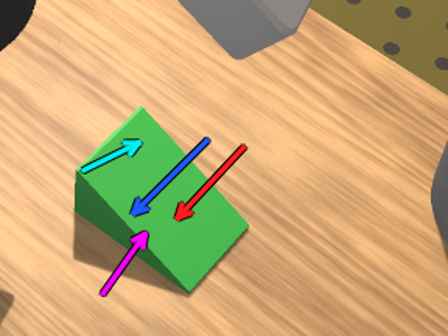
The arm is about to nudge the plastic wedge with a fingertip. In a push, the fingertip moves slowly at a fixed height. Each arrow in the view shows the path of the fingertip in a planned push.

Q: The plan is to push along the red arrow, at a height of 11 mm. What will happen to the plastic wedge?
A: It slides, and turns clockwise by about 35° (seen from above).
